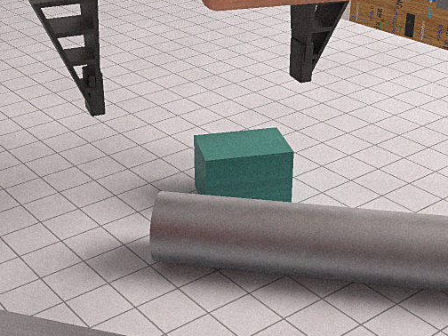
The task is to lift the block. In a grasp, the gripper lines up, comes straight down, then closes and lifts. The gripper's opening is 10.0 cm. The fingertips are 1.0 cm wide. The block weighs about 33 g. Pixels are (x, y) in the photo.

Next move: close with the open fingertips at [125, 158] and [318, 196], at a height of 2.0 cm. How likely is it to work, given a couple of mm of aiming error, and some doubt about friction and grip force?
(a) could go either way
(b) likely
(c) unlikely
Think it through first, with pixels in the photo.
Way in: clear.
The fingers overlap it by 0.9 cm from their tips.
They meet a corner or a slope.
That's too steep for friction to hold.
Answer: c
